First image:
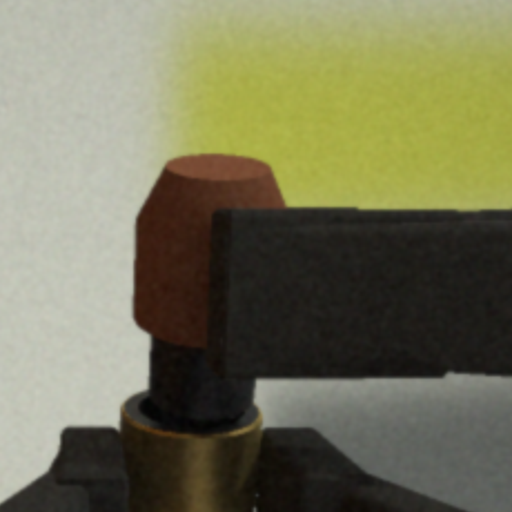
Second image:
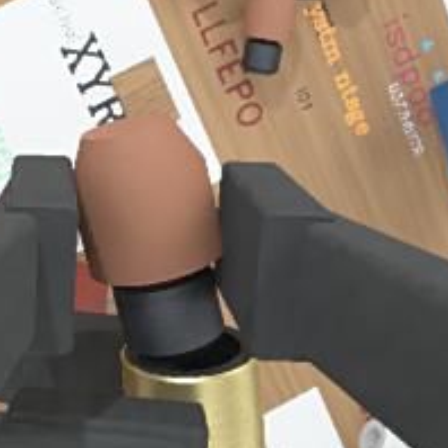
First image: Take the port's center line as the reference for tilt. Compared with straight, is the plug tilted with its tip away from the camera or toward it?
It's tilted with its tip away from the camera.

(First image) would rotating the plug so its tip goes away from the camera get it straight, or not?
no

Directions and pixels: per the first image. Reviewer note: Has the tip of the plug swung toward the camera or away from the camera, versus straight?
The tip has swung 8° away from the camera.

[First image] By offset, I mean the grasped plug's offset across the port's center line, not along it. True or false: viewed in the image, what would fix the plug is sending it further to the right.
False

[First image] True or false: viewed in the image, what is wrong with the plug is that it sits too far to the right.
True

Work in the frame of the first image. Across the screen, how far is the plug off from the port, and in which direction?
1 mm to the right

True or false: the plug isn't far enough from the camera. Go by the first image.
True
